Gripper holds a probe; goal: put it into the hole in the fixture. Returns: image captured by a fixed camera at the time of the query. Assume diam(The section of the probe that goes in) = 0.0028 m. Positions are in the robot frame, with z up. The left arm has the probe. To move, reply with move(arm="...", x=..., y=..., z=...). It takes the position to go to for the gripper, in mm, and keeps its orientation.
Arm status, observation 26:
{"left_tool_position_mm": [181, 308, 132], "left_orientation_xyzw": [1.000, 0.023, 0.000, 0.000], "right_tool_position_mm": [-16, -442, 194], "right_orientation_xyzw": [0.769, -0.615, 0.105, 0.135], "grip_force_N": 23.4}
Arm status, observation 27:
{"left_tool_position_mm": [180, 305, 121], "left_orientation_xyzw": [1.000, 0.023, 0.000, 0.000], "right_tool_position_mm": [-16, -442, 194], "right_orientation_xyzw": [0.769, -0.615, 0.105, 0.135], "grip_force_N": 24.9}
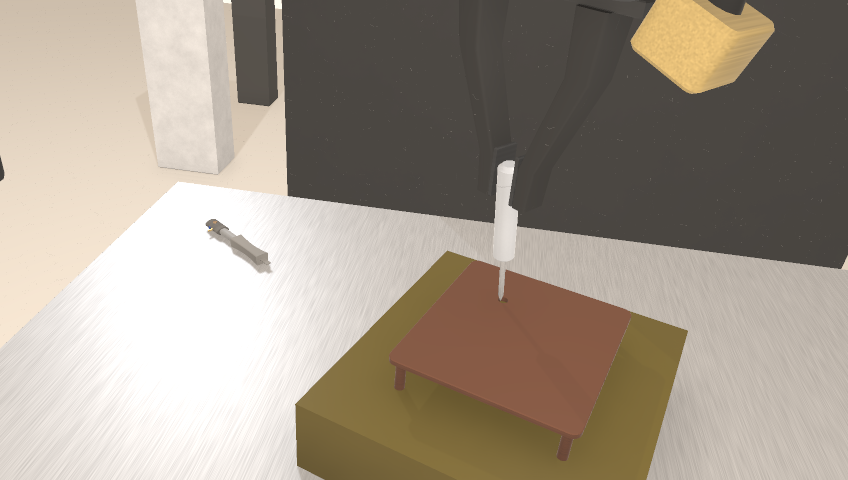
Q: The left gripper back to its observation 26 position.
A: move(arm="left", x=181, y=308, z=132)
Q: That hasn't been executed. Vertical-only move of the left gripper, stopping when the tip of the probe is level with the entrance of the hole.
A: move(arm="left", x=180, y=305, z=121)
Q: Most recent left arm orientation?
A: [1.000, 0.023, 0.000, 0.000]
